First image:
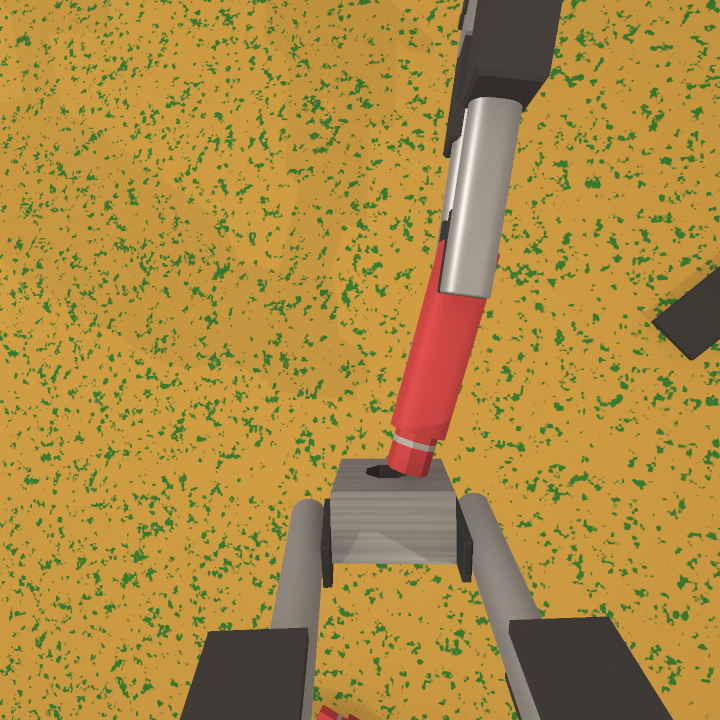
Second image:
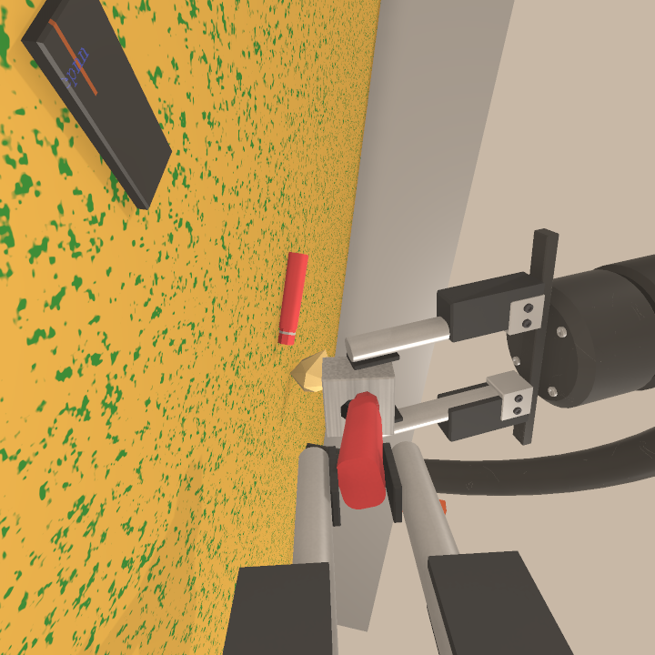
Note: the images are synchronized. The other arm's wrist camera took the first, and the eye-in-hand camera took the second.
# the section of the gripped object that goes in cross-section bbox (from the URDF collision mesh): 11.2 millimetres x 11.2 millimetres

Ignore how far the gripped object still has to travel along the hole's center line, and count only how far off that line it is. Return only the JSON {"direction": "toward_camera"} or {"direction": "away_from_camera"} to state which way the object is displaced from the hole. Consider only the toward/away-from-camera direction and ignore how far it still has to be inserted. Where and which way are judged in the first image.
{"direction": "toward_camera"}
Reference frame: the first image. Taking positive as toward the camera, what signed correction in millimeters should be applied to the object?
-5 mm
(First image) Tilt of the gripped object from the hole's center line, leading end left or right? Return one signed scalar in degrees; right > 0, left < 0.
-17
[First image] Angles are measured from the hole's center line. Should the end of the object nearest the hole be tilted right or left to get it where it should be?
right
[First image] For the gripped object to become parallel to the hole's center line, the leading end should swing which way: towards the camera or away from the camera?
away
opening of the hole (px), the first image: (388, 471)
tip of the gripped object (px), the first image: (406, 470)
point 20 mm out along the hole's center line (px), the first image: (387, 403)
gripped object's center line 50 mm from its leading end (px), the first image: (454, 300)
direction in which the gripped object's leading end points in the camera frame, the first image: [-0.27, 0.96, 0.01]
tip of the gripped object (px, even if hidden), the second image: (365, 403)
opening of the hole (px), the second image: (355, 411)
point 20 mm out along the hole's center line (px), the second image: (357, 442)
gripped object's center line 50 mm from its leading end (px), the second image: (362, 459)
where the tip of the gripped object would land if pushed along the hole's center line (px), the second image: (365, 401)
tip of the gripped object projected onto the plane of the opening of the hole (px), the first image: (406, 476)
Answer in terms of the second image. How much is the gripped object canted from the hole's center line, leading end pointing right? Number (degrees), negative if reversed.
4
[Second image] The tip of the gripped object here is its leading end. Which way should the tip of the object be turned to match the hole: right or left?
Left
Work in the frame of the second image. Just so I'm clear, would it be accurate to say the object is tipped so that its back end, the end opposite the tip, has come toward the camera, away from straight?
Yes
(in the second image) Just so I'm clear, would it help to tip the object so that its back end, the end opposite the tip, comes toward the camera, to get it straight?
No
